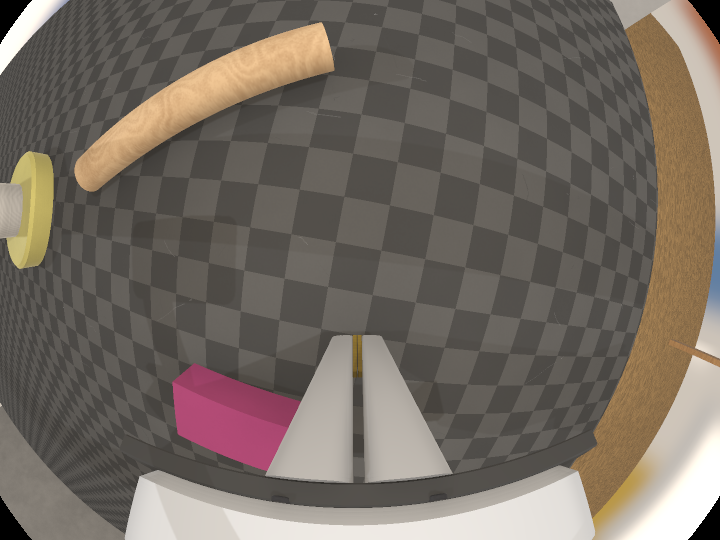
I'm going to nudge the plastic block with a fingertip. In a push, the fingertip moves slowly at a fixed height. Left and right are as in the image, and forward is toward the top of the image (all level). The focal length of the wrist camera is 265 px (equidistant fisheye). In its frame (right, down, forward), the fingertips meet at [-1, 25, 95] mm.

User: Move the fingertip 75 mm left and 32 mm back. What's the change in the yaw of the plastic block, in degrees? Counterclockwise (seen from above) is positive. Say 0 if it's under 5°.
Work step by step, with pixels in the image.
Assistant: The push goes from [357, 338] to [197, 391].
In the image, it goes mostly left.
The center of mass is at [242, 424]. Projected to the push's height, it's at [245, 418].
The push's line passes above the center of mass.
Pushing left, above the center of mass, turns it counterclockwise.
Answer: 24

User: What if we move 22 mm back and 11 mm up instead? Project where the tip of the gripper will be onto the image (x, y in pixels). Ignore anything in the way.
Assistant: [357, 404]

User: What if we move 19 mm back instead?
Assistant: [357, 382]

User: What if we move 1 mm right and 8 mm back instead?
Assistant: [358, 357]

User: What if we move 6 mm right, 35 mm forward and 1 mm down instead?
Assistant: [374, 240]

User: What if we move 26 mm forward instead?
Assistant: [356, 268]
